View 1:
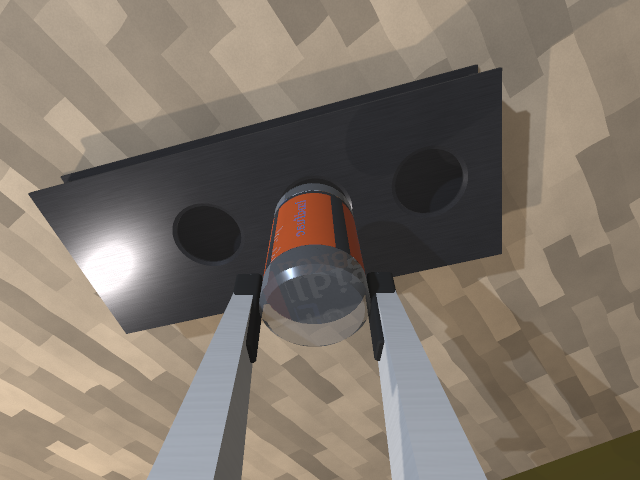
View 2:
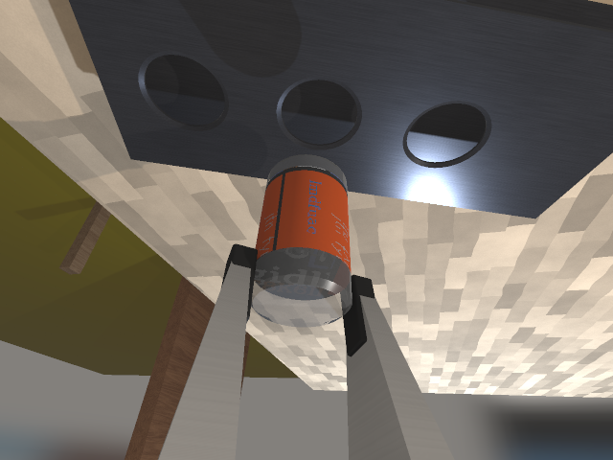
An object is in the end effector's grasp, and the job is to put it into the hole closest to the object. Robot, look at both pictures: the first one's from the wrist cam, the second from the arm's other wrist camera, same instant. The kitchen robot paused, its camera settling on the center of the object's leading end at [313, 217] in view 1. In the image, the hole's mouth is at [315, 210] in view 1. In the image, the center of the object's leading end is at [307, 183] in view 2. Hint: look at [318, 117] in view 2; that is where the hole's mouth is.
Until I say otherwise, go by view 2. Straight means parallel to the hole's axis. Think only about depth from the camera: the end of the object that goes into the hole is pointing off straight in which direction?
Away from the camera

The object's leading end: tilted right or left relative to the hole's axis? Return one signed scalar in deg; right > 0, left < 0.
-1

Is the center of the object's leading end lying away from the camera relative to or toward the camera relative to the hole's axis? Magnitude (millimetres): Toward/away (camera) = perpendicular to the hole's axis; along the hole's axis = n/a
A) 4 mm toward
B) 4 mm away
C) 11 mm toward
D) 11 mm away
D

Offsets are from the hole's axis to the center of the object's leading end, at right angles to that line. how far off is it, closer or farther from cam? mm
farther, 11 mm
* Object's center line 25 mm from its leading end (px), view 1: [314, 249]
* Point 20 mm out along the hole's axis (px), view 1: [315, 227]
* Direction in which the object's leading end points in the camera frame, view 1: [-0.02, -0.55, 0.84]
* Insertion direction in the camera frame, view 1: [-0.02, -0.48, 0.87]
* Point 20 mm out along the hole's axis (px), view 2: [316, 146]
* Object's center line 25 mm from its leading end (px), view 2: [304, 228]
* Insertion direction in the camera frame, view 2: [0.07, -0.81, 0.58]
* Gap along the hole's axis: 31 mm
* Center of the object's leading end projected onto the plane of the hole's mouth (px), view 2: [311, 135]
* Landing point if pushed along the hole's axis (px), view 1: [313, 191]
